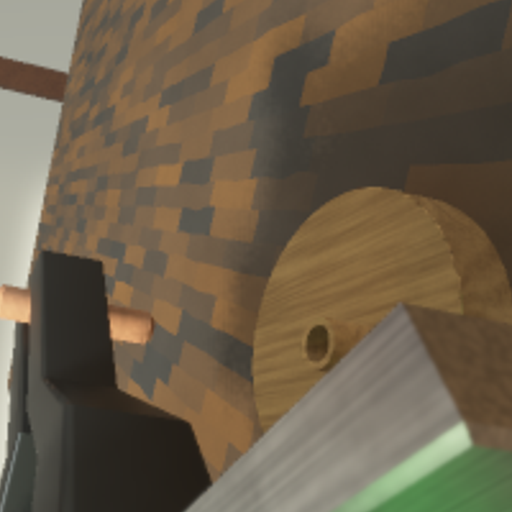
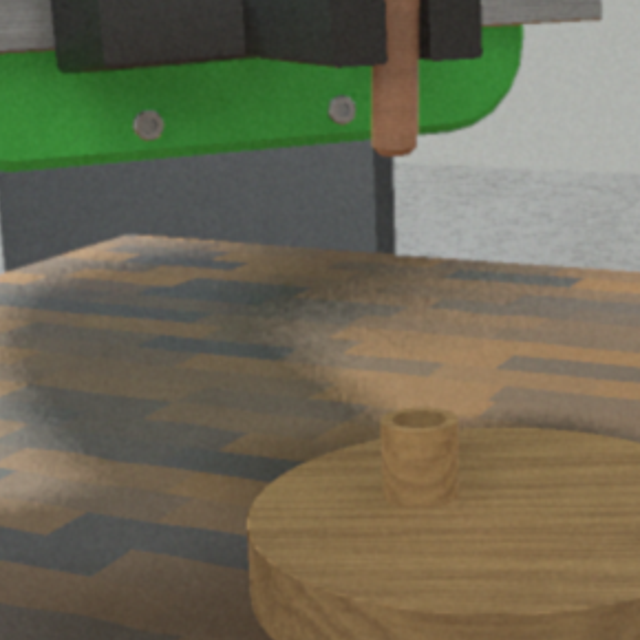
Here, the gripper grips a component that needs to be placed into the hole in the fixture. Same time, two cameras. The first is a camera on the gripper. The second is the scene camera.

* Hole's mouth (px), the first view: (317, 343)
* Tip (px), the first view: (150, 328)
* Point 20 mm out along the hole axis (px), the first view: (224, 326)
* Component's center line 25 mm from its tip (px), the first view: (17, 304)
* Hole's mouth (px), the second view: (419, 419)
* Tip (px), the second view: (394, 154)
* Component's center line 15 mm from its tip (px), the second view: (395, 39)
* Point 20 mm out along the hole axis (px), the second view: (415, 276)
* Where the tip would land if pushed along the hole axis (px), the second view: (401, 411)
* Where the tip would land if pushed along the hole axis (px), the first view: (325, 359)

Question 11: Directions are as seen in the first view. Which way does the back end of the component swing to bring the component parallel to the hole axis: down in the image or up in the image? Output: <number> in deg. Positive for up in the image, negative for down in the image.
0

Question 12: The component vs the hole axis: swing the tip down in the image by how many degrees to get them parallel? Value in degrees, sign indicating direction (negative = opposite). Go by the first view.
0

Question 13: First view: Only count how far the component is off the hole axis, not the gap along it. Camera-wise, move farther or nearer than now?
Farther

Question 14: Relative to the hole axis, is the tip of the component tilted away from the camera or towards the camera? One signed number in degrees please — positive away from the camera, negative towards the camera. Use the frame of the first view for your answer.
-2

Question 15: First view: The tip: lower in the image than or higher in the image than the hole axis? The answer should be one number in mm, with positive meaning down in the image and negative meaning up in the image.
2.8
